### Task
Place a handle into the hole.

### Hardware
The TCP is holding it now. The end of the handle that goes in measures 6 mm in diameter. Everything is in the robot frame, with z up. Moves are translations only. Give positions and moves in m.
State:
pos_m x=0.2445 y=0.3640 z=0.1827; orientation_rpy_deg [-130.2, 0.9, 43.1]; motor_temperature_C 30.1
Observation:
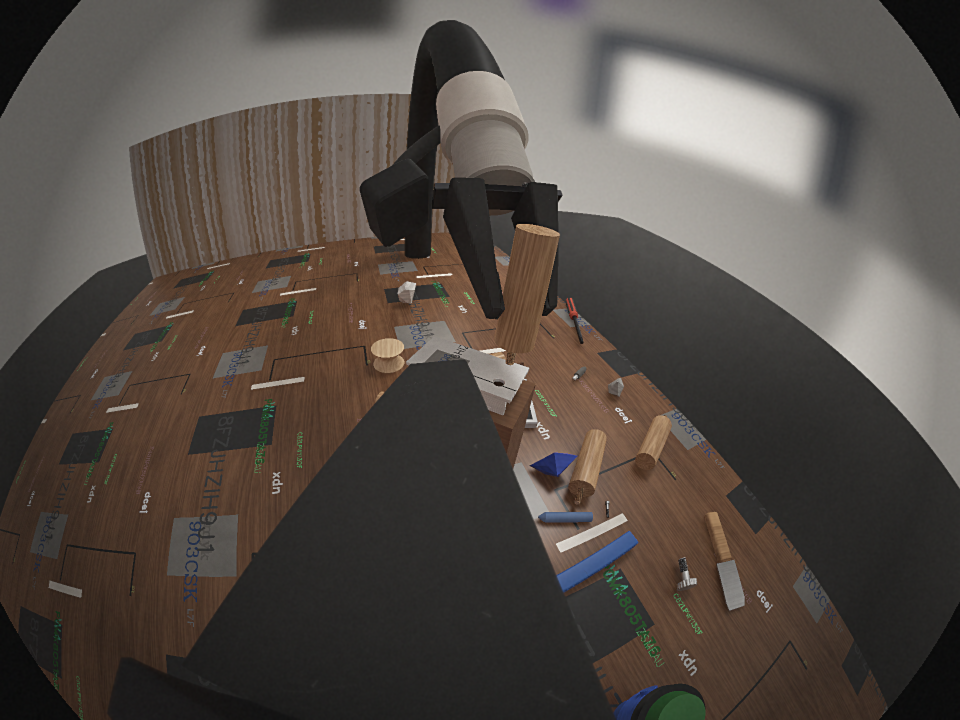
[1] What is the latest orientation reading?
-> [-130.2, 0.9, 43.1]
